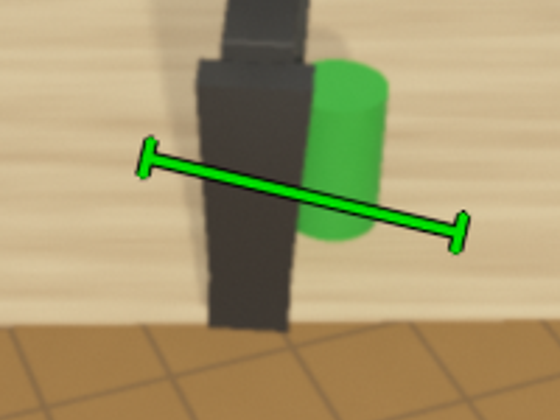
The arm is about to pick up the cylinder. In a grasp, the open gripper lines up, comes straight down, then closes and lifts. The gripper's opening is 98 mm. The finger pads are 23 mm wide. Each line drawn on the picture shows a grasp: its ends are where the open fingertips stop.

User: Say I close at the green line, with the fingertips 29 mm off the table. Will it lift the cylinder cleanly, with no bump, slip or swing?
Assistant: No.
